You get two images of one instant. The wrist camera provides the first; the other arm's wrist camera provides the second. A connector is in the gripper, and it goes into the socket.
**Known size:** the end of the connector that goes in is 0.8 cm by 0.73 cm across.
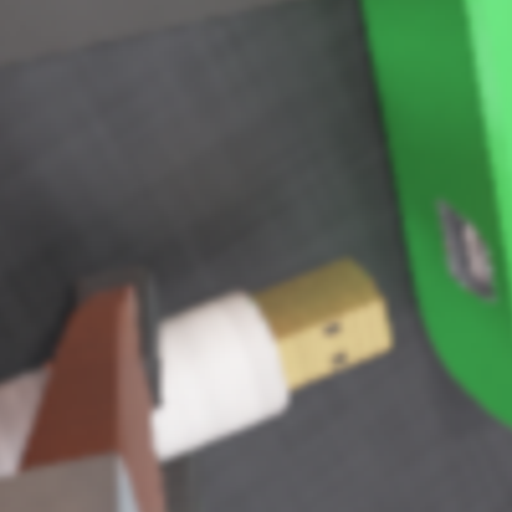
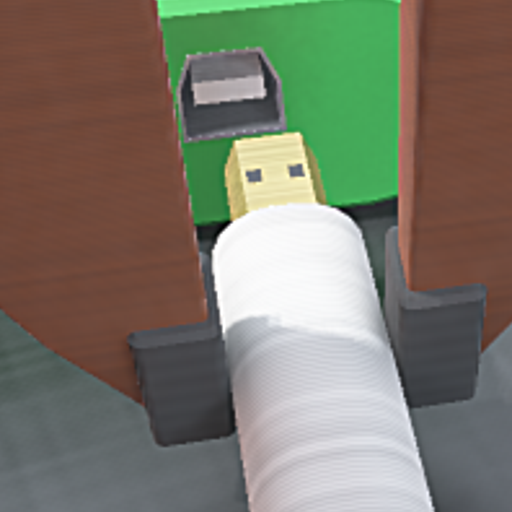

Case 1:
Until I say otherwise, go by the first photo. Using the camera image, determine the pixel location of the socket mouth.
(467, 254)
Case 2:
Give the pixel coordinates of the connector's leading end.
(372, 305)
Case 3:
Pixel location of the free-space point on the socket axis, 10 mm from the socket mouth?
(380, 293)
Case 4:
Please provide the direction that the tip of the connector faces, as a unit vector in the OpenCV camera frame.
[0.92, -0.35, 0.18]
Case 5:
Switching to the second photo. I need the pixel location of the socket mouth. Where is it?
(229, 94)
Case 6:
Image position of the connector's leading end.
(271, 169)
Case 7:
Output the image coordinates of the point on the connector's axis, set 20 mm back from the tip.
(301, 316)
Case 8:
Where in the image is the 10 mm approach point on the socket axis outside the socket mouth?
(240, 151)
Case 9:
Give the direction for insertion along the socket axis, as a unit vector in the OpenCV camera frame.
[-0.24, -0.62, 0.74]
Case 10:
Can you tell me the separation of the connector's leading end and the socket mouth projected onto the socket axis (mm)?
10
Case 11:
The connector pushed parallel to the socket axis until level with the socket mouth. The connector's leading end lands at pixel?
(258, 110)
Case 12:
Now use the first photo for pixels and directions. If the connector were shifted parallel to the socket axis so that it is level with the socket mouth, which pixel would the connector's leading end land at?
(460, 266)
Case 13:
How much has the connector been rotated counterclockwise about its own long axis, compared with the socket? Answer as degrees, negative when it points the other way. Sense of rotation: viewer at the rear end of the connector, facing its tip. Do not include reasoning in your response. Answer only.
0
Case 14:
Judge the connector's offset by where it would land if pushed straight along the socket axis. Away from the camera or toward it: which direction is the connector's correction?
Toward the camera.
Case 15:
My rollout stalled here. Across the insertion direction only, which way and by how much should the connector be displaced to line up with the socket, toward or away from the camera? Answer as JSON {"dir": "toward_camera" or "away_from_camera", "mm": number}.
{"dir": "toward_camera", "mm": 3}
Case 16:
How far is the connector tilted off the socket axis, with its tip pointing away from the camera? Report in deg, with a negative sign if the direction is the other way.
-3
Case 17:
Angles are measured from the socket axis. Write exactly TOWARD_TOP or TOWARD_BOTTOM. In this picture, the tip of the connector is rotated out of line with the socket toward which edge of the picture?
TOWARD_BOTTOM
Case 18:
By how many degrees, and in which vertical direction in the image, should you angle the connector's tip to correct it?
2° up
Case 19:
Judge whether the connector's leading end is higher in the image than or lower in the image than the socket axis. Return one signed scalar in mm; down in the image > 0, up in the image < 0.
1
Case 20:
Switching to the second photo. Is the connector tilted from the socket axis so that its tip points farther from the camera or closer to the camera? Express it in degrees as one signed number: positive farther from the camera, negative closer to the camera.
-4
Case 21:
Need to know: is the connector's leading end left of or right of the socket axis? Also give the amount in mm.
2 mm right
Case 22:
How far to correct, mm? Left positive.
2 mm
